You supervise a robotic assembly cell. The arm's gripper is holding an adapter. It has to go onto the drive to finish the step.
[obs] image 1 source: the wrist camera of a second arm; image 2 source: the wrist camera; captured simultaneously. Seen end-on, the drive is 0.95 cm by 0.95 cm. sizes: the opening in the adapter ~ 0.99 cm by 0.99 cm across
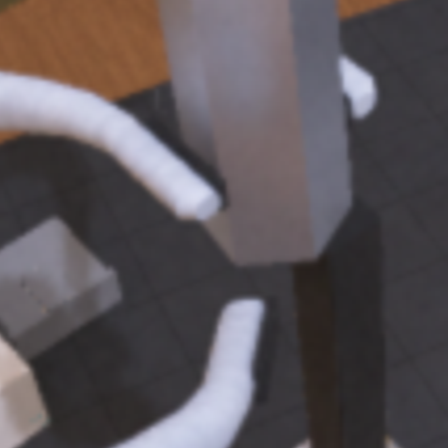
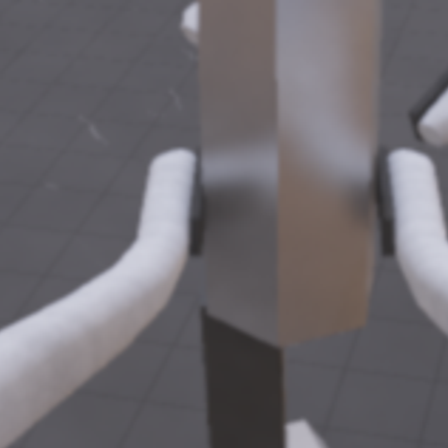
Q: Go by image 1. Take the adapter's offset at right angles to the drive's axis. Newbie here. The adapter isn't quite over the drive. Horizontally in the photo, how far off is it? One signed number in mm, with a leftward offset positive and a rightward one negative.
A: +8 mm
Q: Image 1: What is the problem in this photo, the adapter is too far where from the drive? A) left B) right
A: A
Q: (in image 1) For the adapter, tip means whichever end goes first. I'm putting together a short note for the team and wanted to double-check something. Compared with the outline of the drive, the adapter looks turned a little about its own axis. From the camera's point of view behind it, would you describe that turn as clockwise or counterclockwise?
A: Clockwise
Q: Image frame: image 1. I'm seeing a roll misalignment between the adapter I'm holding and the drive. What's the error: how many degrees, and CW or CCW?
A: 8.0° CW
